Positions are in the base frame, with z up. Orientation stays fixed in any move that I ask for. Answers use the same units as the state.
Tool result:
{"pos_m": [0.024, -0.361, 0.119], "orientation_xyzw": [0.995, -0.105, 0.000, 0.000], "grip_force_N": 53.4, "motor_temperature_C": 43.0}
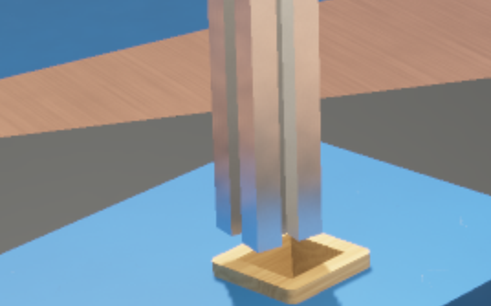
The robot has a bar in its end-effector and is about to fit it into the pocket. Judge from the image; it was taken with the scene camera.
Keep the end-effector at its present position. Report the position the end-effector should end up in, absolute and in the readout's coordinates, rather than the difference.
[0.024, -0.361, 0.119]
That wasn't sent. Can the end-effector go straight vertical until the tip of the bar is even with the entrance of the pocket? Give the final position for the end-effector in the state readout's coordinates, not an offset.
[0.024, -0.361, 0.112]
